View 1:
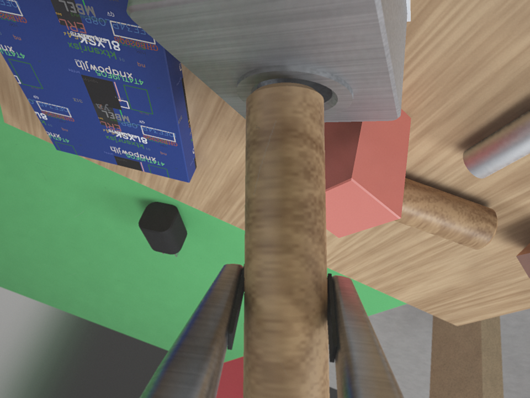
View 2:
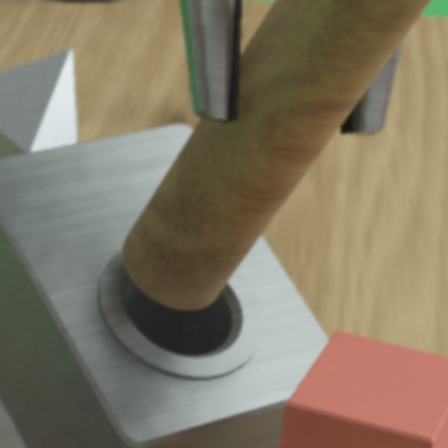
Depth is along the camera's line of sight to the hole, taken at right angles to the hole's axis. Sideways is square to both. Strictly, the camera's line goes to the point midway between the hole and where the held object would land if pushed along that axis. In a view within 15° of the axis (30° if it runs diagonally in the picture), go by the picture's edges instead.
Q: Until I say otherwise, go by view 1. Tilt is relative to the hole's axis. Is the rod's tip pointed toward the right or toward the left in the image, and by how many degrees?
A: Toward the left, 6°
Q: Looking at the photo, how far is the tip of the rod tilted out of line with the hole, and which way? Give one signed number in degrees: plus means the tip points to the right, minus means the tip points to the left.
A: -6°
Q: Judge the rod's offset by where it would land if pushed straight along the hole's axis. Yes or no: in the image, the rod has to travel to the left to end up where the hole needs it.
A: No
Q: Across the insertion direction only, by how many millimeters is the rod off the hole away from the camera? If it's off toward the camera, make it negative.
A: -8 mm
